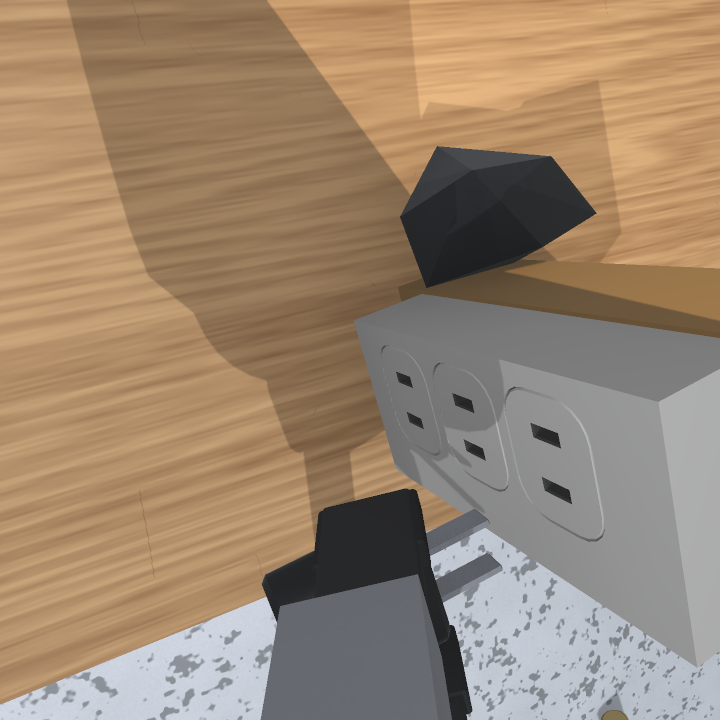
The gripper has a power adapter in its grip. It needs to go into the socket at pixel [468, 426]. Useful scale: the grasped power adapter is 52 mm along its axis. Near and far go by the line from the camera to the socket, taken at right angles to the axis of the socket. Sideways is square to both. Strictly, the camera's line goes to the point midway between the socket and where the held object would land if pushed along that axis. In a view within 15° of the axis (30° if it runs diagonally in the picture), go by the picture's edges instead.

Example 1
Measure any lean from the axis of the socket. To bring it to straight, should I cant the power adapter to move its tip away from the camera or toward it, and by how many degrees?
Tip away from the camera, 6°
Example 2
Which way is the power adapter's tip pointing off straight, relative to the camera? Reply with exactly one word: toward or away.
toward
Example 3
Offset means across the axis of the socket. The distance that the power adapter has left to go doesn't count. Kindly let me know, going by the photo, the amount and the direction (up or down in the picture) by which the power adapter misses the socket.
Down, 25.1 mm
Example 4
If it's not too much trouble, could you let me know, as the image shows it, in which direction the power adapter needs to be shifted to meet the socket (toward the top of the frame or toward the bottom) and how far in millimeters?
Toward the top of the frame, 25.1 mm
